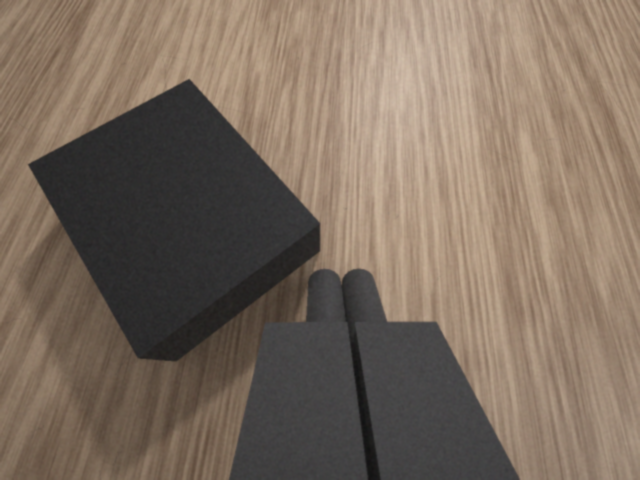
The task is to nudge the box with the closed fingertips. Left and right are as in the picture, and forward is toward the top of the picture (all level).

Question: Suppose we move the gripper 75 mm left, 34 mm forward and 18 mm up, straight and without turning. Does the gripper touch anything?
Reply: Yes

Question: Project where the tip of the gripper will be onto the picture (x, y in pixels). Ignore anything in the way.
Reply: (154, 193)

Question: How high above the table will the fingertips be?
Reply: 28 mm
